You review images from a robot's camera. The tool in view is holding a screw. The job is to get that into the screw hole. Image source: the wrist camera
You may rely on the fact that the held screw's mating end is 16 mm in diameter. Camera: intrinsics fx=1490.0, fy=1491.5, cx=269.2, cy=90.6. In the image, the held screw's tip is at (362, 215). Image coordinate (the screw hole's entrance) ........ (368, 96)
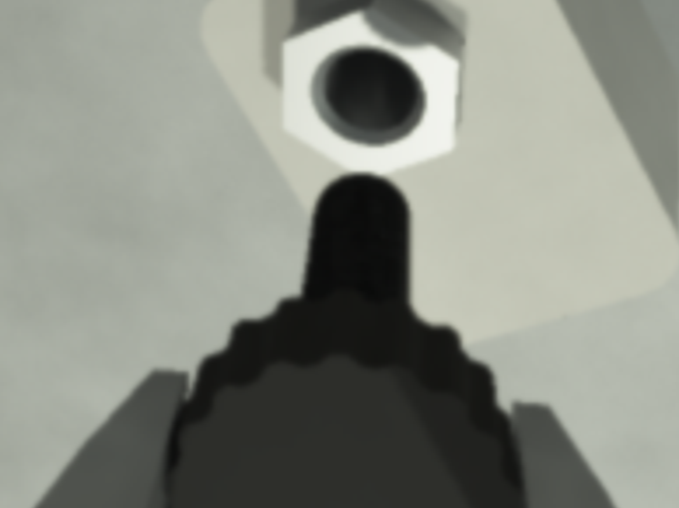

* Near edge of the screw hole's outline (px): (381, 57)
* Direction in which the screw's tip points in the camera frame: [0.09, -0.31, 0.95]
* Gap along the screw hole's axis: 33.0 mm
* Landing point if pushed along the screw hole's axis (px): (397, 108)
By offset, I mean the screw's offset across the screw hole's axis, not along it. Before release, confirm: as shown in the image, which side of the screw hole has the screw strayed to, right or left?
Right
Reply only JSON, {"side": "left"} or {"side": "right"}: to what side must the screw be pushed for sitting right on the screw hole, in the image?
{"side": "left"}
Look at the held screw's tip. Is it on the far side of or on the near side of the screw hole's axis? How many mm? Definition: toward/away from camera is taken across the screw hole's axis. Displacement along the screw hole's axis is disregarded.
Far side, 0.4 mm
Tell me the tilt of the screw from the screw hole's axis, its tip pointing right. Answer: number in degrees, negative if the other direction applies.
-5.0
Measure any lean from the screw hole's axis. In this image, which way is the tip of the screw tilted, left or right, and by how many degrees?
Left, 5.0 degrees
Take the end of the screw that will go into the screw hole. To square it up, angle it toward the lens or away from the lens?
Toward the lens
